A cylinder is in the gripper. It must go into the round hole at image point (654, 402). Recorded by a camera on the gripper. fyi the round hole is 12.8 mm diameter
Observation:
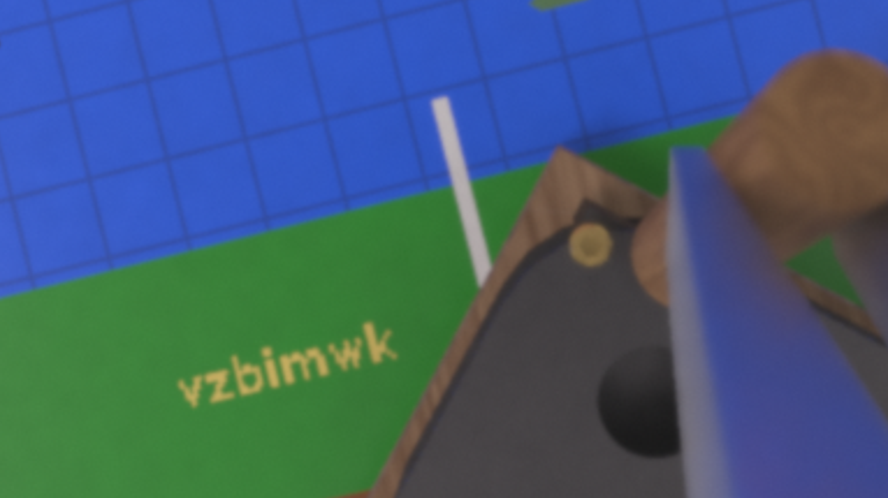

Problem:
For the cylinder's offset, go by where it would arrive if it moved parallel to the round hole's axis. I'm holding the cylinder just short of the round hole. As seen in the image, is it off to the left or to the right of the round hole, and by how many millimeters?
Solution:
To the right, 3 mm
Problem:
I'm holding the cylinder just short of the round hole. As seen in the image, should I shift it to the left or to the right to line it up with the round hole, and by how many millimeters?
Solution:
To the left, 3 mm
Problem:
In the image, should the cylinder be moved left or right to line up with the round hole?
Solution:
Left
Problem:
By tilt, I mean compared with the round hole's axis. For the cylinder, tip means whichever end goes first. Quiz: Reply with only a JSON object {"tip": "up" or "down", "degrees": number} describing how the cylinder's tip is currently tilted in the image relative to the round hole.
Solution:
{"tip": "down", "degrees": 17}
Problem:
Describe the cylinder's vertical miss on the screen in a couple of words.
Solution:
Too far up
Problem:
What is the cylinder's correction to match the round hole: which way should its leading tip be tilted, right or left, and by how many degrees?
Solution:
Right, 4 degrees
